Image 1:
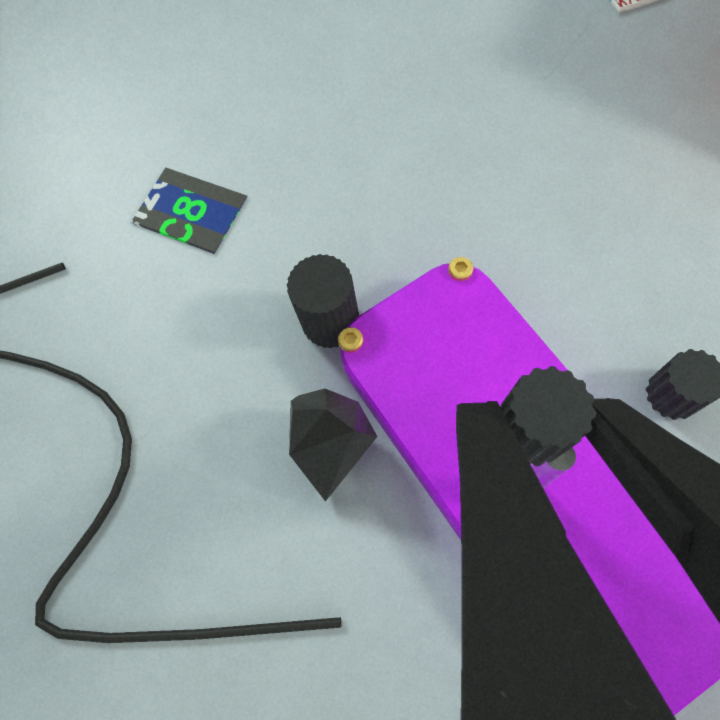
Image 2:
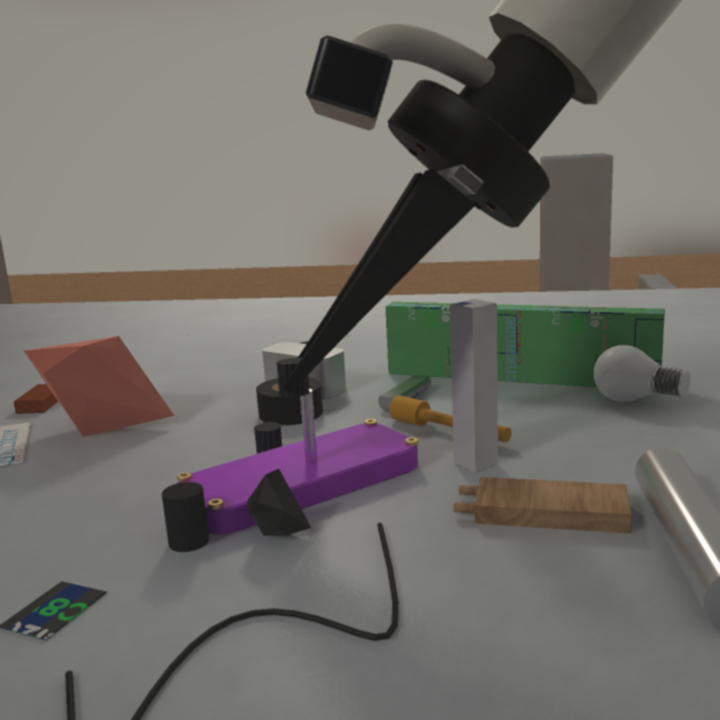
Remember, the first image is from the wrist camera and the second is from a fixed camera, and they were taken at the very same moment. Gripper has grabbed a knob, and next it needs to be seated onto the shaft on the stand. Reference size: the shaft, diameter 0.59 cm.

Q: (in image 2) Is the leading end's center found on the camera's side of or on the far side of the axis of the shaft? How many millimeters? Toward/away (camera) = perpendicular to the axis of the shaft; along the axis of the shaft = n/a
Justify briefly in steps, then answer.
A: Image 2: leading end at (294, 393), shaft at (305, 390)
Image 1: leading end at (529, 429), shaft at (560, 455)
Let g be the gap along the axis, d the offset away from image 2's camera, and s the offset to the right in image 2
s ≈ -5.6 mm
In image 2 it looks -0.9 mm out along the axis: 0.95 g + 0.31 d = -0.9
In image 1 it looks -0.7 mm out along the axis: 0.3 g + 0.79 d - 0.54 s = -0.7
Solving: g = 0.7 mm, d = -5.0 mm
Final answer: 5.0 mm to the camera's side

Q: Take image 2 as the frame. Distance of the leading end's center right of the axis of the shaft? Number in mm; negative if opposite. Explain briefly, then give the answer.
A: Leading end at (294, 393), shaft at (305, 390)
Gap along the axis ≈ 0.6 mm
Pushed straight on, it lands at (294, 394)
Its miss has a component of 11.7 px left
Scale that way ≈ 2.08 px/mm
Offset = 11.7 / 2.08 = 5.6 mm
Final answer: -5.6

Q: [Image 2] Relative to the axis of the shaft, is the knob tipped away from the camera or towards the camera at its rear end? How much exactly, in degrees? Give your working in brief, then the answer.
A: If it were straight, the knob would be seen about 72° from end-on
It's seen about 76° from end-on
Its rear end leans 76 - 72 = 4° away from the camera, so its leading end points towards the camera
Final answer: 4° away

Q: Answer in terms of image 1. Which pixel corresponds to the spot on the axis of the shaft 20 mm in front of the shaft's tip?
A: (587, 430)

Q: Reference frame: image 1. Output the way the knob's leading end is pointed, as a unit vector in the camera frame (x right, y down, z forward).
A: [0.00, 0.35, 0.94]

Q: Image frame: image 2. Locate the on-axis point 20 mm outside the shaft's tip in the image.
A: (302, 351)

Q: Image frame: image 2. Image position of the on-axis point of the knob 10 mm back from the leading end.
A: (292, 373)

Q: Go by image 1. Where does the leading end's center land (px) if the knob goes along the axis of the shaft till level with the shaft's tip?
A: (529, 430)

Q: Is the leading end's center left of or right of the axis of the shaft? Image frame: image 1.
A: Left

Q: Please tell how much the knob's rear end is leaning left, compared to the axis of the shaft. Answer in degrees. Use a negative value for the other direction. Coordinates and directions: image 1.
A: -4

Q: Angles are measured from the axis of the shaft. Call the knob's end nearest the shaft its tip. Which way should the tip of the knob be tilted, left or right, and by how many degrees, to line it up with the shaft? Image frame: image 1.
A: Right, 4 degrees
